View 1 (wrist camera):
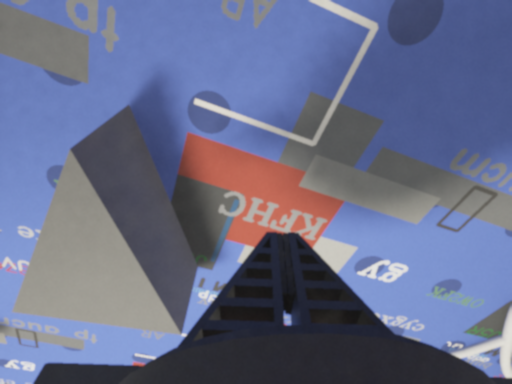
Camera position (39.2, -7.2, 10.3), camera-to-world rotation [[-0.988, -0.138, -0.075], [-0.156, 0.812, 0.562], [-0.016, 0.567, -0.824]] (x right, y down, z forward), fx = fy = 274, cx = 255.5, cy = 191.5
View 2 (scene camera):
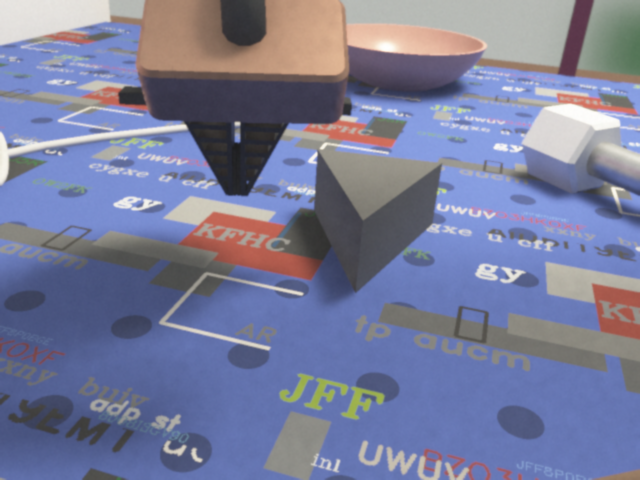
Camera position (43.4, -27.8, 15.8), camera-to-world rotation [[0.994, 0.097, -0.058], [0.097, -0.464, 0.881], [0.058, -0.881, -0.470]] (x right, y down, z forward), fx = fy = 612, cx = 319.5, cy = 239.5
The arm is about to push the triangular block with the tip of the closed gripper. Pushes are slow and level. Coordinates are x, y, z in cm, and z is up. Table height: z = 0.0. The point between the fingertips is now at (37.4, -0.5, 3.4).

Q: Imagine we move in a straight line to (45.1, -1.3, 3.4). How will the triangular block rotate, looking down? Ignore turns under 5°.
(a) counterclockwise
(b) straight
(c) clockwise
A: a

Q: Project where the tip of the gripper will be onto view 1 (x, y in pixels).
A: (44, 193)

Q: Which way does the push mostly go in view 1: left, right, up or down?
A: left
